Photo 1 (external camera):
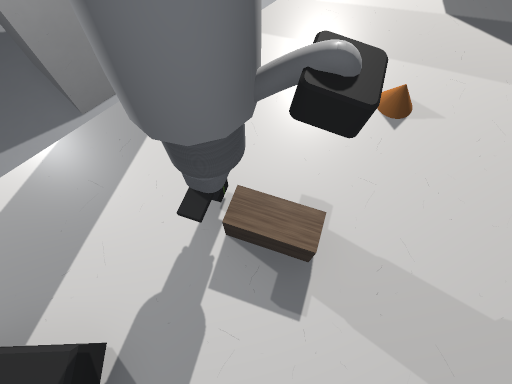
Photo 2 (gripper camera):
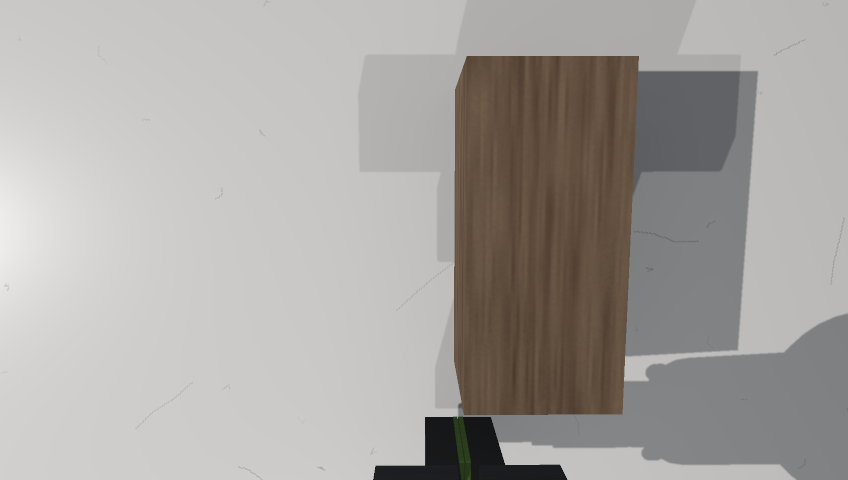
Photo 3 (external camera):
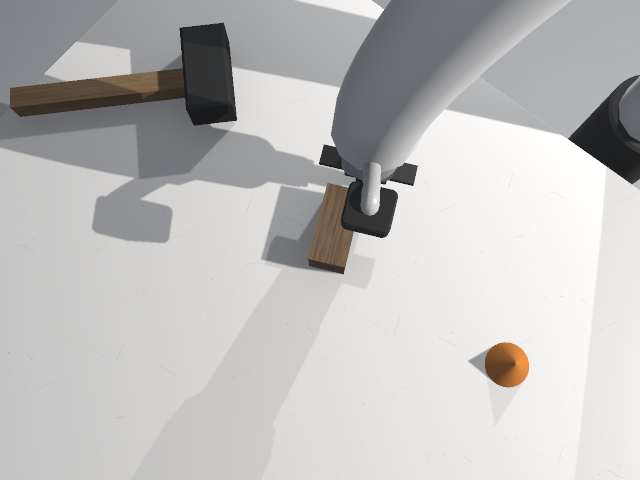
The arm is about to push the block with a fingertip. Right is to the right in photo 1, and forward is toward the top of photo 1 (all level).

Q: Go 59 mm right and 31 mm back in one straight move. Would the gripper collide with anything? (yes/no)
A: yes
